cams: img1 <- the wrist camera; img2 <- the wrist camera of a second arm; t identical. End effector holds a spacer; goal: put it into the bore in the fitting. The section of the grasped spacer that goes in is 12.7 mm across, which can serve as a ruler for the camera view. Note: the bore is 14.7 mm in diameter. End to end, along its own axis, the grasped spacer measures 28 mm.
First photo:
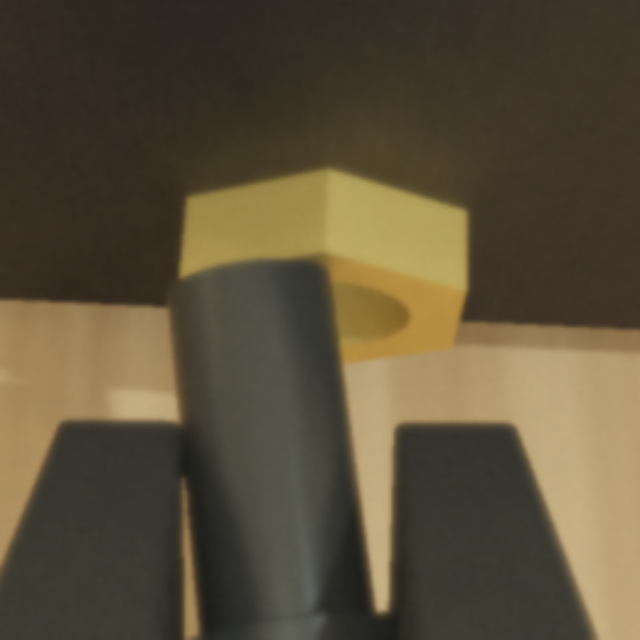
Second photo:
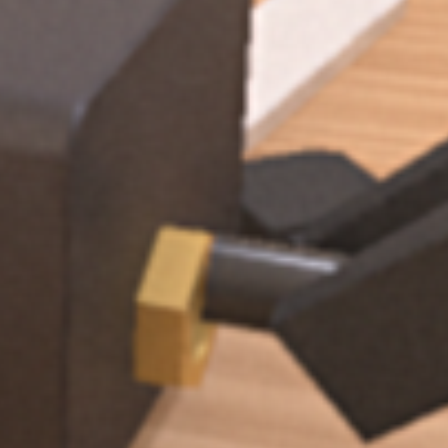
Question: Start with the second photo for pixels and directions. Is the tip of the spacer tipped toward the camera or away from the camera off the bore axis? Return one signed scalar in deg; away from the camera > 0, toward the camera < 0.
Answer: -11
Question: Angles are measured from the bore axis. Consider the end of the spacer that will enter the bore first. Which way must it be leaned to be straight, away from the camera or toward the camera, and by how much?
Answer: Away from the camera, 11°
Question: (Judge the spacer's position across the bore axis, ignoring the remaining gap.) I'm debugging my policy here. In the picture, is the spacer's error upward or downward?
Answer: Upward
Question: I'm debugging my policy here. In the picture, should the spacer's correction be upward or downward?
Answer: Downward
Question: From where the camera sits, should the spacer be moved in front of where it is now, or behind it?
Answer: behind
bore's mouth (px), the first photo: [321, 314]
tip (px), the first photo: [249, 285]
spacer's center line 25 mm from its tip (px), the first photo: [288, 622]
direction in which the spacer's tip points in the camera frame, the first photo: [-0.13, -0.90, 0.42]
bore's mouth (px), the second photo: [204, 313]
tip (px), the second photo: [206, 278]
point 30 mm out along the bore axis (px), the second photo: [415, 352]
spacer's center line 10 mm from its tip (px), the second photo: [277, 290]
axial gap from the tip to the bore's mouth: 1.4 mm
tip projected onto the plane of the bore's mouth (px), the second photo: [196, 277]
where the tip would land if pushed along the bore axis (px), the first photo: [250, 268]
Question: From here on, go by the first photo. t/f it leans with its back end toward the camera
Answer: false
